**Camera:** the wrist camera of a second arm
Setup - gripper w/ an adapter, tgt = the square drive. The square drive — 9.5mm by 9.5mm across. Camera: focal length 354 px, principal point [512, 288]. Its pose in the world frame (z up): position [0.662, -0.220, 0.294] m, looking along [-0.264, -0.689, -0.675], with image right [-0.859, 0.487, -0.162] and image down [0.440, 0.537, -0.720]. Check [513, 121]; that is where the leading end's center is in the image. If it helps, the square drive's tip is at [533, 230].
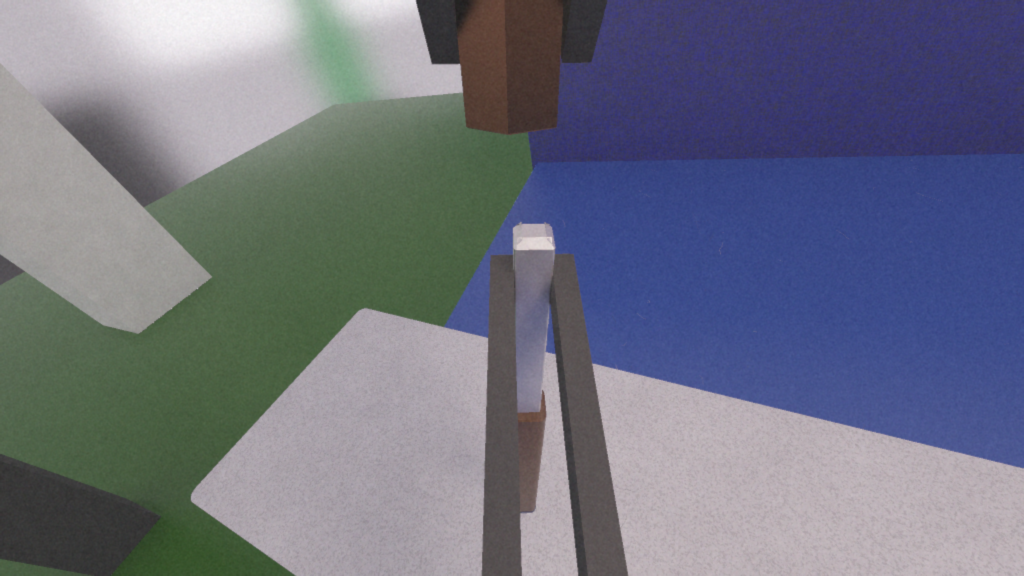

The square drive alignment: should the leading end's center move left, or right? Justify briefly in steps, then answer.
Leading end at [513, 121], square drive at [533, 230]
Gap along the axis ≈ 20.8 mm
Pushed straight on, it lands at [513, 208]
Its miss has a component of 20.2 px left
Scale that way ≈ 4.11 px/mm
Offset = 20.2 / 4.11 = 4.9 mm
So: Right
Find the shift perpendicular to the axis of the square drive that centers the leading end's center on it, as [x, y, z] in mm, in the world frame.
[1.1, 11.1, -0.6]
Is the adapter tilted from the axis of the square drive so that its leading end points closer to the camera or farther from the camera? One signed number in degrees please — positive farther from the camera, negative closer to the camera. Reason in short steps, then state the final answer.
If it were straight, the adapter would be seen about 73° from end-on
It's seen about 77° from end-on
Its tail end leans 77 - 73 = 4° farther from the camera, so its leading end points closer to the camera
So: -4
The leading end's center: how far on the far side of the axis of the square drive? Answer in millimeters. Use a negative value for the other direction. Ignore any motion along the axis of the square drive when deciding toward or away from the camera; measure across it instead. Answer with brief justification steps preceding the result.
Leading end at [513, 121], square drive at [533, 230]
Gap along the axis ≈ 20.8 mm
Pushed straight on, it lands at [513, 208]
Its miss has a component of 22.1 px farther from the camera
Scale that way ≈ 2.19 px/mm
Offset = 22.1 / 2.19 = 10.1 mm
So: 10.1
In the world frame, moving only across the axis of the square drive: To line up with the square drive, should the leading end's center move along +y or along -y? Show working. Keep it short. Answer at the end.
Move right ≈ 4.9 mm, along [-0.84, 0.52, -0.15]
Move farther from the camera ≈ -10.1 mm, along [-0.52, -0.85, -0.02]
y: 4.9 × 0.52 + -10.1 × -0.85 = 11.1 mm
So: +y
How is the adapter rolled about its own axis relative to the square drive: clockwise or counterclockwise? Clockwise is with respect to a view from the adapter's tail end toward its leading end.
Clockwise
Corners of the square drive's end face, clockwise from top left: [516, 221], [548, 221], [552, 239], [517, 240]
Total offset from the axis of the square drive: 11.2 mm
